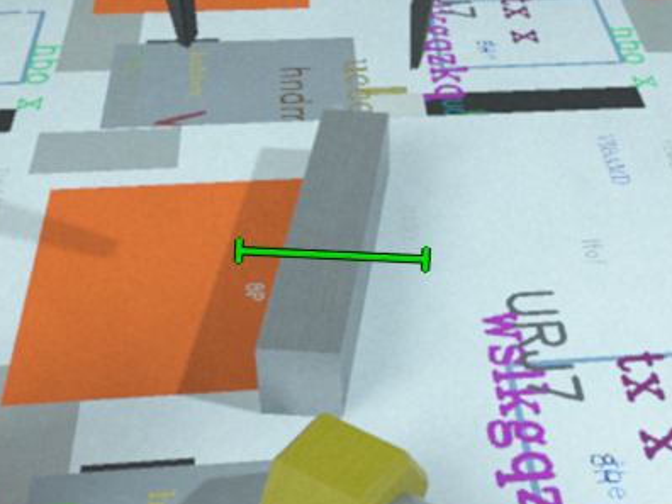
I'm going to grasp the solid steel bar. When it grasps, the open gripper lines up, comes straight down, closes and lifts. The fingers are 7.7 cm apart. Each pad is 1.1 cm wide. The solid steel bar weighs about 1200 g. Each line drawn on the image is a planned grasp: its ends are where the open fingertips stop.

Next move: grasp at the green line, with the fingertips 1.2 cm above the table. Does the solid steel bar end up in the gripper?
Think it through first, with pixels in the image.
Open fingertips: (238, 250) and (425, 259)
Way in: clear.
The fingers overlap it by 2.0 cm from their tips.
Width at the pads: 2.9 cm
Once gripped, the pads press on it head-on.
Weight: about 1200 g
Center of mass: (331, 247), 0.1 cm horizontally from the middle of where it's gripped
The pads can hold that.
Answer: Yes.
